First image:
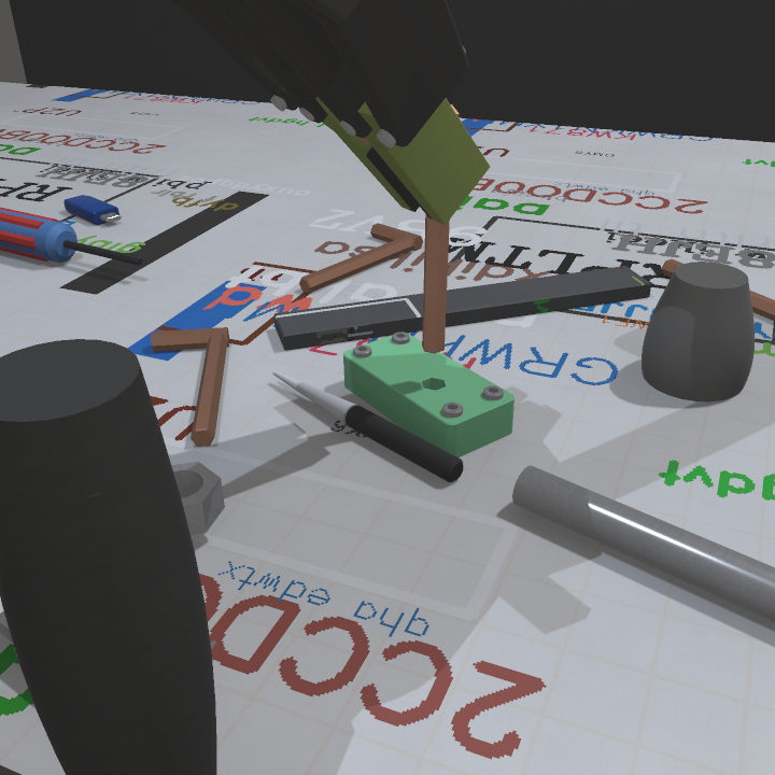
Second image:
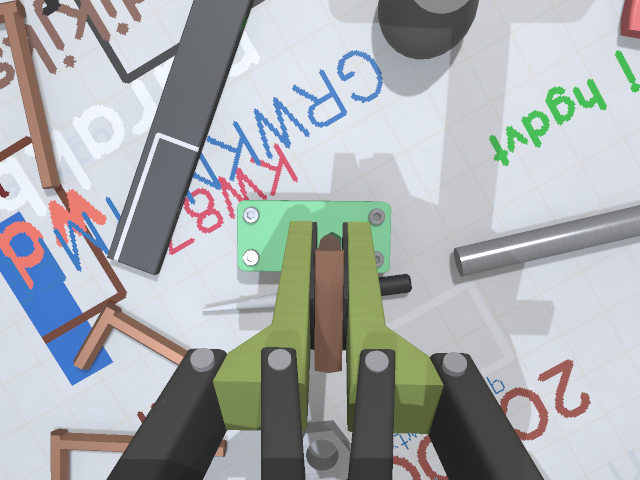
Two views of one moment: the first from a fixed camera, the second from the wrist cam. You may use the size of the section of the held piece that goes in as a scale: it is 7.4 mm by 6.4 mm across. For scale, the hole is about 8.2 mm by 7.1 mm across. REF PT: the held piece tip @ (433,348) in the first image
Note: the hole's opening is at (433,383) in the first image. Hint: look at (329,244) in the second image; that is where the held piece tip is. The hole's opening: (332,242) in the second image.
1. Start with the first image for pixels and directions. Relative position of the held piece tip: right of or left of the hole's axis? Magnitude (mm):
0.3 mm left
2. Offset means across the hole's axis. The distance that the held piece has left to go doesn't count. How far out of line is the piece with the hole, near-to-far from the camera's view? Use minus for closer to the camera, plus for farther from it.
+1.0 mm
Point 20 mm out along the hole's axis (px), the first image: (434,326)
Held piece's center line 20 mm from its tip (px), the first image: (435,288)
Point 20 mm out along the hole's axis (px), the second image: (332,247)
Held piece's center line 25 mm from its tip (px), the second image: (329,250)
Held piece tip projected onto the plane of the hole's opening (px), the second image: (329,241)
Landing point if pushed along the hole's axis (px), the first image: (432,382)
